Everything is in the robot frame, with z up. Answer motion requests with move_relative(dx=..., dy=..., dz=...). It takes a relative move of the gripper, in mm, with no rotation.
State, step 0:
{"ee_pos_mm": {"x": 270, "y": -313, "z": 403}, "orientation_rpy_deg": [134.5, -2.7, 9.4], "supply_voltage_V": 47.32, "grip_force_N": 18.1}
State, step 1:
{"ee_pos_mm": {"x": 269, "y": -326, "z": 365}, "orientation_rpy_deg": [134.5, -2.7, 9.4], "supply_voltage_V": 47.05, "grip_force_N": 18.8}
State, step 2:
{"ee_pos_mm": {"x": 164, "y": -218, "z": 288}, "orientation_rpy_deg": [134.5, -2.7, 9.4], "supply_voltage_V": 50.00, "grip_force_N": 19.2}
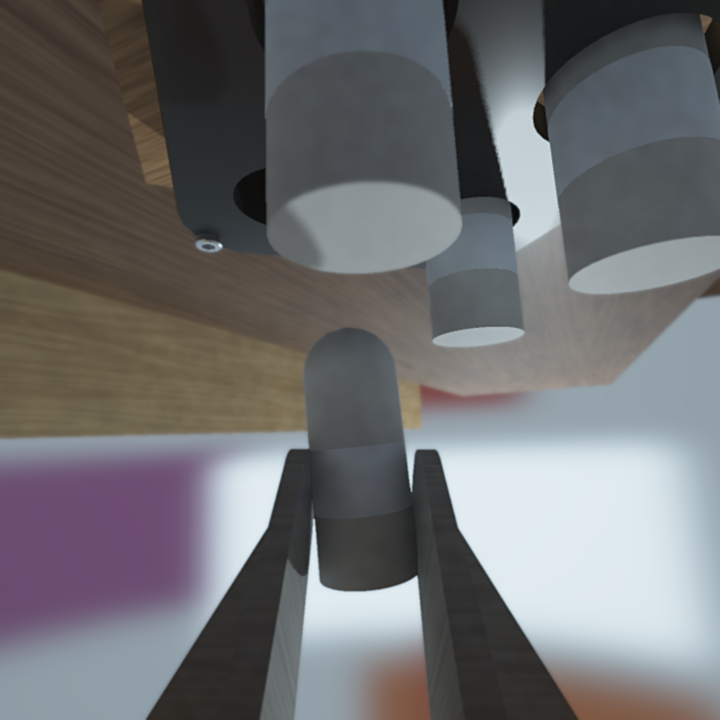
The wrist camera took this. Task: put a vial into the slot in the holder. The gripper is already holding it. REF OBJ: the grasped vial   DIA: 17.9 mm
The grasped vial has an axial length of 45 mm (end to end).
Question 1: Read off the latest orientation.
[134.5, -2.7, 9.4]
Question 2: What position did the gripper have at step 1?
{"x": 269, "y": -326, "z": 365}
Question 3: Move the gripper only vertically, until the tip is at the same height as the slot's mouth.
move_relative(dx=0, dy=0, dz=-22)
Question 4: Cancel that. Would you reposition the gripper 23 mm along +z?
move_relative(dx=0, dy=0, dz=23)
